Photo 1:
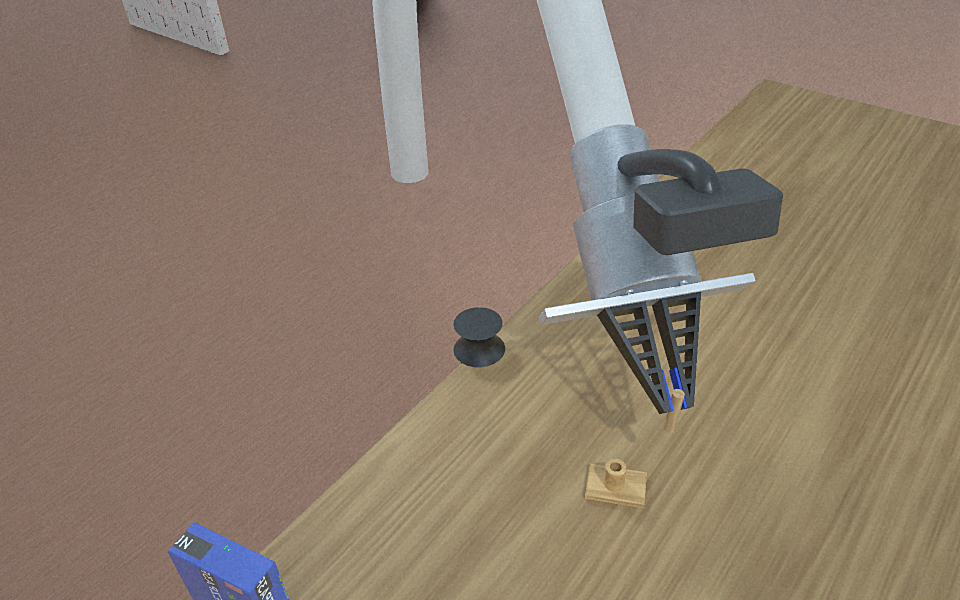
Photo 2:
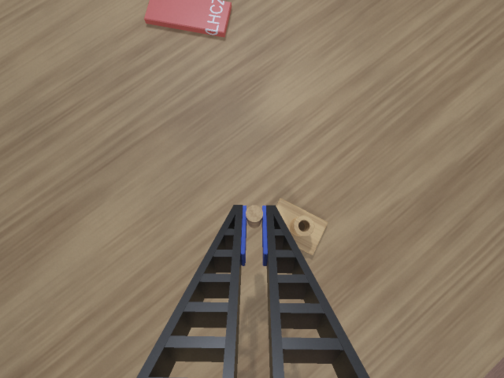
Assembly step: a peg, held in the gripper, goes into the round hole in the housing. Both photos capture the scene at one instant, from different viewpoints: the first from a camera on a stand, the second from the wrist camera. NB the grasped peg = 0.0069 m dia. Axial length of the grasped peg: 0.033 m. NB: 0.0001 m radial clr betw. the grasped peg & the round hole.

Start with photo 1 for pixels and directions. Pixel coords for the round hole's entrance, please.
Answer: (615, 466)
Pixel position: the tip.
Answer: (669, 428)
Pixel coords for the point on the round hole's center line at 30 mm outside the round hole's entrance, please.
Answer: (619, 435)
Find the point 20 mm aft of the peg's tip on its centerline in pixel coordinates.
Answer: (674, 407)
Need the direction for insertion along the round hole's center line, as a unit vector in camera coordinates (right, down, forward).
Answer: [0.04, 0.76, 0.65]
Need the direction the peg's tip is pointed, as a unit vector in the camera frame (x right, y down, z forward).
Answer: [0.00, 0.73, 0.68]
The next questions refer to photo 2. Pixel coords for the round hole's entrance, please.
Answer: (304, 225)
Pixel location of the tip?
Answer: (254, 221)
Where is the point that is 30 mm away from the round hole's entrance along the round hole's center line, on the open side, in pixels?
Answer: (316, 224)
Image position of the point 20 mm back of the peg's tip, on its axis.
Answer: (254, 217)
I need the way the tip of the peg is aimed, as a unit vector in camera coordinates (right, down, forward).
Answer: [0.01, 0.22, 0.98]
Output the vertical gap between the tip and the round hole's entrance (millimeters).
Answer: 28 mm
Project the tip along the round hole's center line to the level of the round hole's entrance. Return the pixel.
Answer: (253, 223)
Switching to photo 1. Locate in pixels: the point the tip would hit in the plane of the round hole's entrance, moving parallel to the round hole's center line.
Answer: (664, 457)
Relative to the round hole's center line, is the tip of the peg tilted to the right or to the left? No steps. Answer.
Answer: left
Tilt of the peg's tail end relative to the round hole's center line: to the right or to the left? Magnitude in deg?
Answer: right, 3°
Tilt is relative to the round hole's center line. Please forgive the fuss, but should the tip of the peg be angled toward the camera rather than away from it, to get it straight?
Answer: Yes
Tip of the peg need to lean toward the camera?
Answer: Yes
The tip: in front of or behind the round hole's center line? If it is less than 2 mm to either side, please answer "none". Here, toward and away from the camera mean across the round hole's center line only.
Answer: behind
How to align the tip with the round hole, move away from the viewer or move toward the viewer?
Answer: toward
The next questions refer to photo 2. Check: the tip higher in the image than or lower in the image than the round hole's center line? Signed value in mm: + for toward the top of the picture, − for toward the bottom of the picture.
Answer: 1
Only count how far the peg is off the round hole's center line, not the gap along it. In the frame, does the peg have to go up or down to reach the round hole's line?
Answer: It has to go down in the frame.
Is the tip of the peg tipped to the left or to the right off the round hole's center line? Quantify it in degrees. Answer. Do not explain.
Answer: right, 2°
